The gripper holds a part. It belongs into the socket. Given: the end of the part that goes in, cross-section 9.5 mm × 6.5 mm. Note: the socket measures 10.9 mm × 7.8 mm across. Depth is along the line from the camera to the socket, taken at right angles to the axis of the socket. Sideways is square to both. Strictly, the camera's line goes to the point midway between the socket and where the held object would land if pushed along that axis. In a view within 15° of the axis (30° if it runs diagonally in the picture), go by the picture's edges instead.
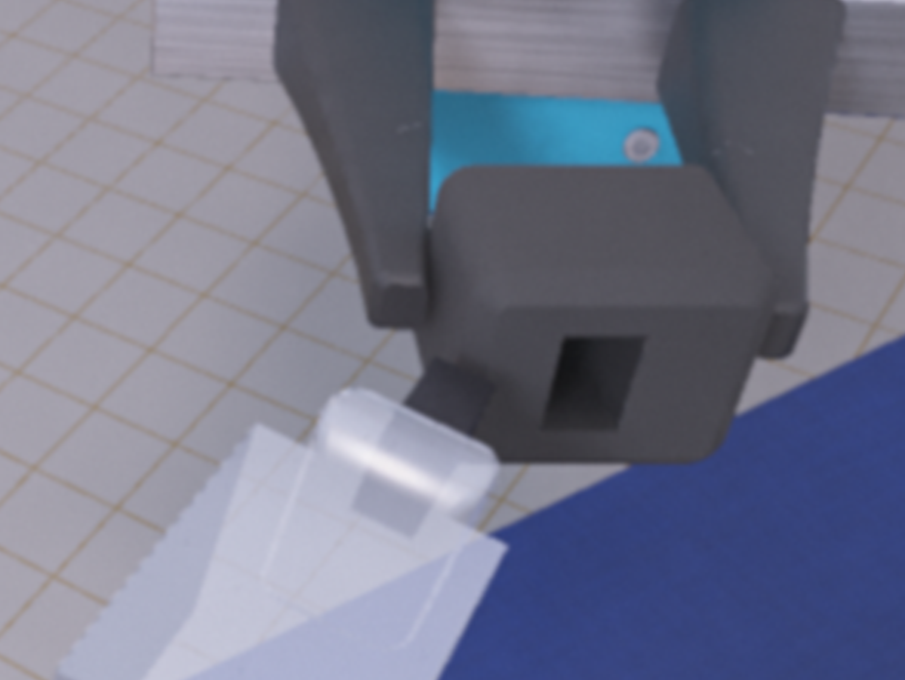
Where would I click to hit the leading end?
(449, 407)
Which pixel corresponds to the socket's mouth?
(591, 386)
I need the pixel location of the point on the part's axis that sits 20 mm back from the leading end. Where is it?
(374, 522)
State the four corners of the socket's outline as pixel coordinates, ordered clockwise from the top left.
(564, 337), (646, 337), (617, 432), (539, 432)
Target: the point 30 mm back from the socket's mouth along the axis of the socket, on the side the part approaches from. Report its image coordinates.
(673, 589)
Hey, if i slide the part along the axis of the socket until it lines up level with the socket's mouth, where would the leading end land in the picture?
(444, 388)
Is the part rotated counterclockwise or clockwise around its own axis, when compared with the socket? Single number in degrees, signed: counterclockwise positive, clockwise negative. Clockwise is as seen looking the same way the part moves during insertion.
-11
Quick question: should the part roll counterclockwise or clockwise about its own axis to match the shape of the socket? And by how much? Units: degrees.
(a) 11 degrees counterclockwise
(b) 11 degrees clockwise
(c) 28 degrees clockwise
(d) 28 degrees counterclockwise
a
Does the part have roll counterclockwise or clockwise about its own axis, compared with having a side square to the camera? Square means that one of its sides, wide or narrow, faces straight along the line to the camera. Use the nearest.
counterclockwise
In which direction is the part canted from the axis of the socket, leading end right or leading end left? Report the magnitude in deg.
25 degrees right
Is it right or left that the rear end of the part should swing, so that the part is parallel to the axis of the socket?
right
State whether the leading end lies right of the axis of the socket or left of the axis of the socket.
left
